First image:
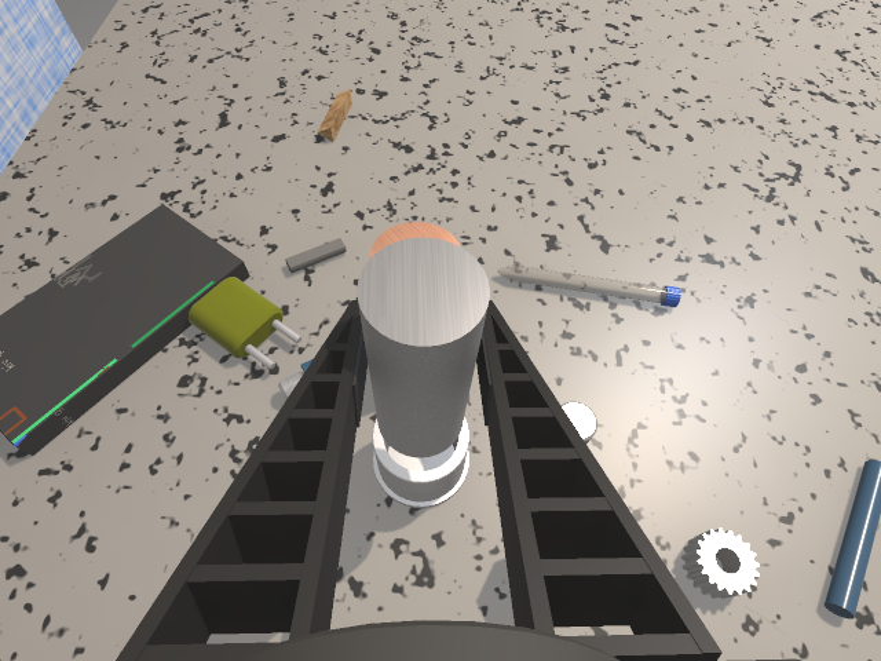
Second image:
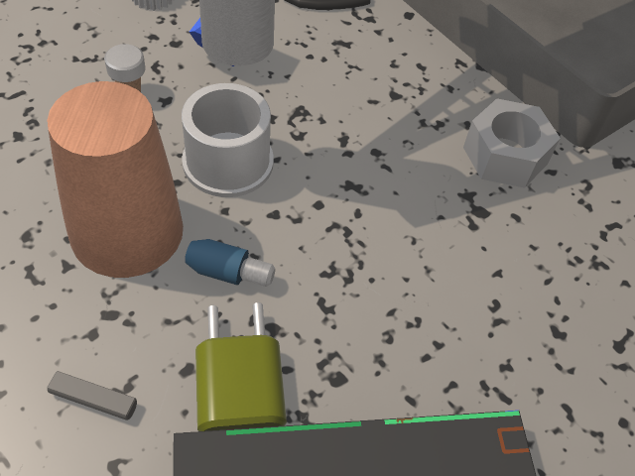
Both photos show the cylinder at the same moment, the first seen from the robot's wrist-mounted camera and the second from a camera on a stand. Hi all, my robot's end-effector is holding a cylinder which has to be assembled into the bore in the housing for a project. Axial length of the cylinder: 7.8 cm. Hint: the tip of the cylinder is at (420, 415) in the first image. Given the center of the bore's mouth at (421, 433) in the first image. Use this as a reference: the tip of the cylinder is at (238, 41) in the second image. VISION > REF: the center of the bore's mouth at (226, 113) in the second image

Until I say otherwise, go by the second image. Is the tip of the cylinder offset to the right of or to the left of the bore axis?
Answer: right
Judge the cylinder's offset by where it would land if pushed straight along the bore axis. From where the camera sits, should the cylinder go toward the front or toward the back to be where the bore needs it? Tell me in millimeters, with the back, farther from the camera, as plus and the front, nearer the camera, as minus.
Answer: -5 mm
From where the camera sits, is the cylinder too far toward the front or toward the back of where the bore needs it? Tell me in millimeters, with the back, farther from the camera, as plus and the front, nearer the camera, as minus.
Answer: +5 mm
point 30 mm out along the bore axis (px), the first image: (420, 405)
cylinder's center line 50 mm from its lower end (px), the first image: (422, 347)
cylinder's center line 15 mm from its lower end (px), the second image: (237, 12)
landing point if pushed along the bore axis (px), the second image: (239, 106)
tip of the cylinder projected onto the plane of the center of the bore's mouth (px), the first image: (420, 451)
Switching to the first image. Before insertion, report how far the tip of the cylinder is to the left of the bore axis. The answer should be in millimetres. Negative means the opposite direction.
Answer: 0
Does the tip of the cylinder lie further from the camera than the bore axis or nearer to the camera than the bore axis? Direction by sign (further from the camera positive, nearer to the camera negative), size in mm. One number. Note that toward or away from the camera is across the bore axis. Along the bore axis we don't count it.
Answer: -8
